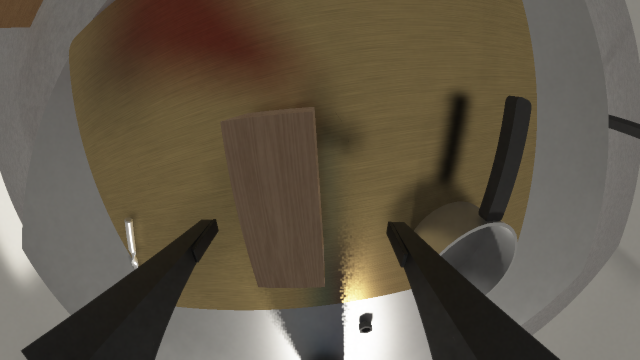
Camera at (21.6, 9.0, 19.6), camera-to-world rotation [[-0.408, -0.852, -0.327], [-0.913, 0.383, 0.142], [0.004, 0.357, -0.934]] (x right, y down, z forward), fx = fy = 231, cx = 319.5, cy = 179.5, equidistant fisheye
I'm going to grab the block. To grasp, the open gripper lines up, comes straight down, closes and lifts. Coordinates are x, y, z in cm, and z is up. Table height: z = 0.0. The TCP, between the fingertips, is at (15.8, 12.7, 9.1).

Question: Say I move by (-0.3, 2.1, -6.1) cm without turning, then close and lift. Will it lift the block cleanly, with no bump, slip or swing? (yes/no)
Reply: yes

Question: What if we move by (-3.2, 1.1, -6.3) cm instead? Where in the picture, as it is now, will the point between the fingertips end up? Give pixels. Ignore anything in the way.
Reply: (310, 221)

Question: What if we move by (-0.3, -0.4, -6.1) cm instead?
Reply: (311, 186)

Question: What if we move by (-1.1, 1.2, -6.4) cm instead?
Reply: (298, 201)

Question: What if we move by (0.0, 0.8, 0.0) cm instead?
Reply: (287, 232)
